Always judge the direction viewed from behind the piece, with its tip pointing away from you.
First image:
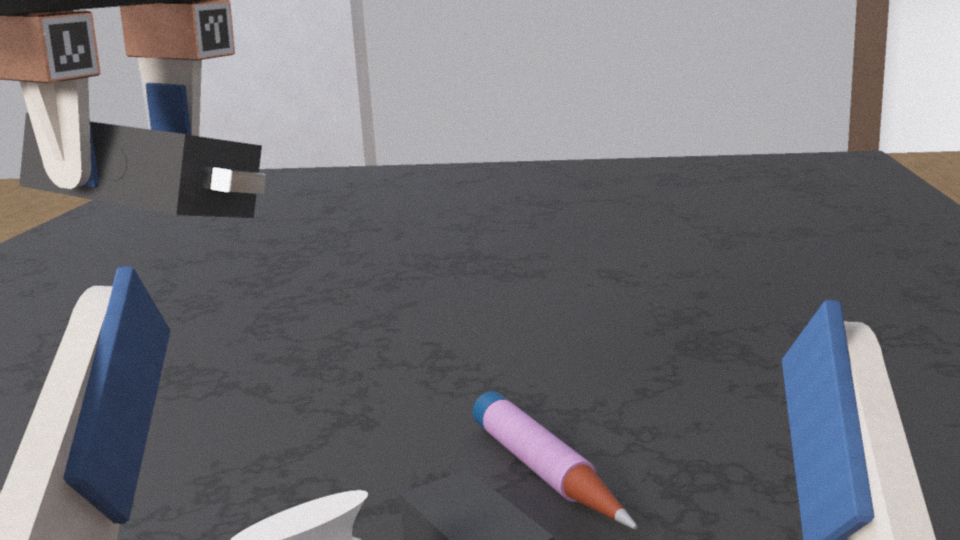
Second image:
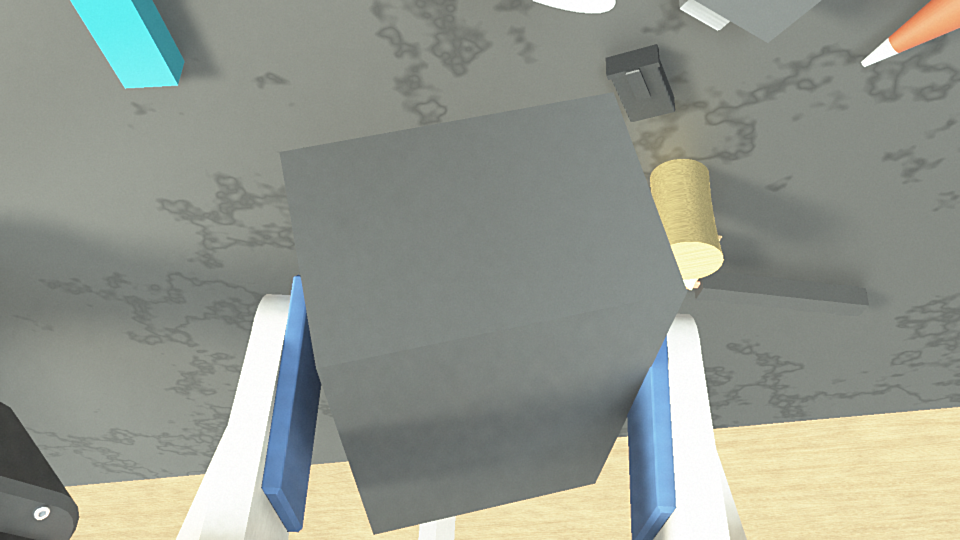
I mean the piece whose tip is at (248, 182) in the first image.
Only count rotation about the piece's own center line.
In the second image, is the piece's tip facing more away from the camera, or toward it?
away
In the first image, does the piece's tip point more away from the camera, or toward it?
toward
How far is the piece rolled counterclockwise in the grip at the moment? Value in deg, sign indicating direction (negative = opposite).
16
